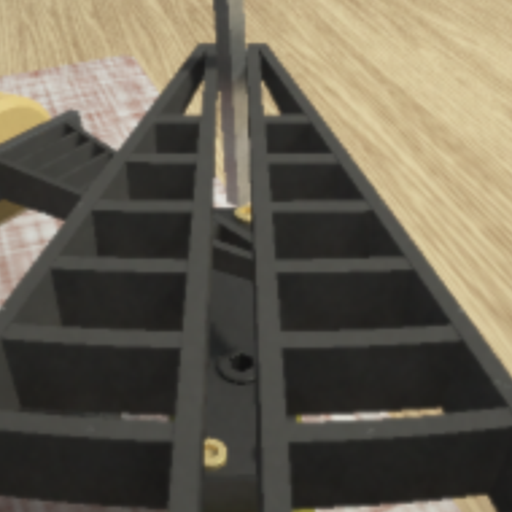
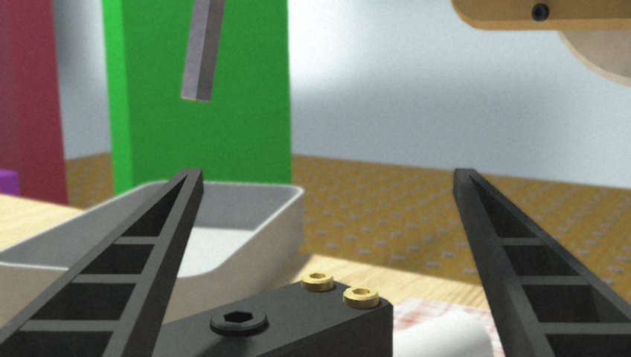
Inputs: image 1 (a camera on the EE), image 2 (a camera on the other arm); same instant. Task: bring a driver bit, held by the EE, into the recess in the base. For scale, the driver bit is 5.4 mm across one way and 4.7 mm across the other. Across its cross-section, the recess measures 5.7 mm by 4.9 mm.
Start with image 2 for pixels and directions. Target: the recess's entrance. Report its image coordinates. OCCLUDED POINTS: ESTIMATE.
(238, 316)
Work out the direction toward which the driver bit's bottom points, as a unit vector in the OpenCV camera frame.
[-0.16, 0.98, 0.12]
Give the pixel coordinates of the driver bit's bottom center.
(195, 100)
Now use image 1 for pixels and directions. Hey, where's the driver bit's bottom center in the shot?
(238, 198)
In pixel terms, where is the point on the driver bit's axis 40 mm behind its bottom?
(229, 23)
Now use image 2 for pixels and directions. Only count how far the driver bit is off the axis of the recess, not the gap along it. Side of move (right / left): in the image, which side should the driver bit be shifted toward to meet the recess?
Right
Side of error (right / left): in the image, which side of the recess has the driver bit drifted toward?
Left
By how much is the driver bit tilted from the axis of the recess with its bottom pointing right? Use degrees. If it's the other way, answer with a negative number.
-11
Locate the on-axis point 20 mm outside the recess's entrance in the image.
(234, 207)
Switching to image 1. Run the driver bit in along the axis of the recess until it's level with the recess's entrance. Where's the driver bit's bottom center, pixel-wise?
(237, 337)
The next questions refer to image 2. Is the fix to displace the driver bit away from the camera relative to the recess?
Yes
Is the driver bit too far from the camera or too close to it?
Too close to the camera, by 5 mm.
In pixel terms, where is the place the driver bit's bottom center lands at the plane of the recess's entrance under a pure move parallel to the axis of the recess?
(205, 329)
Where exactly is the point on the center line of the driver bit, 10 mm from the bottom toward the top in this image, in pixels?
(204, 37)
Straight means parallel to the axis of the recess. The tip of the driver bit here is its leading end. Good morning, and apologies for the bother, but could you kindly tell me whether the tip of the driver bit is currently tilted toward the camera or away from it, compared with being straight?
Toward
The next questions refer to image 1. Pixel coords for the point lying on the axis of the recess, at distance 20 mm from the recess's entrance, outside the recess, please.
(242, 296)
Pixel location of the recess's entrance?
(241, 362)
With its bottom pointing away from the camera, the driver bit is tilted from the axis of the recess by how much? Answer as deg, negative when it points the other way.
11
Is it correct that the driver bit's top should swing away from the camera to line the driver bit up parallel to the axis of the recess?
yes
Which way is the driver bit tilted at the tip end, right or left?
Right
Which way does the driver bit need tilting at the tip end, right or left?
Left
